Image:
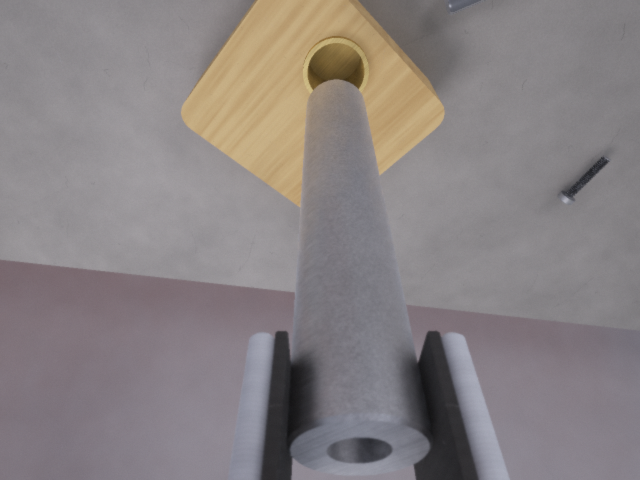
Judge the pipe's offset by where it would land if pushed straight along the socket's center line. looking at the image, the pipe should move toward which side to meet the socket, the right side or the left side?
the right side
